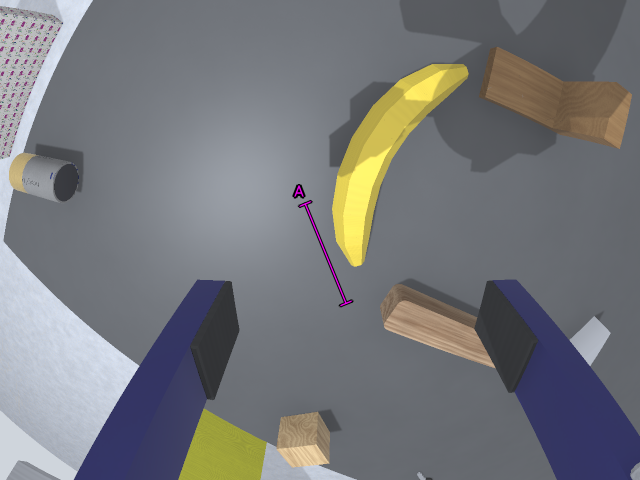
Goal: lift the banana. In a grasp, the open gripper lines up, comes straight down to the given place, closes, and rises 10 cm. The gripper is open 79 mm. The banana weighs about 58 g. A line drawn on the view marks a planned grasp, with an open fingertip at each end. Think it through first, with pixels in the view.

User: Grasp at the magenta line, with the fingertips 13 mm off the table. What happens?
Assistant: Open fingertips: (305, 203) and (346, 303)
Way in: clear.
Between the pads: nothing. They close 2 mm to the side of it.
Answer: The fingers miss it, and close on air.
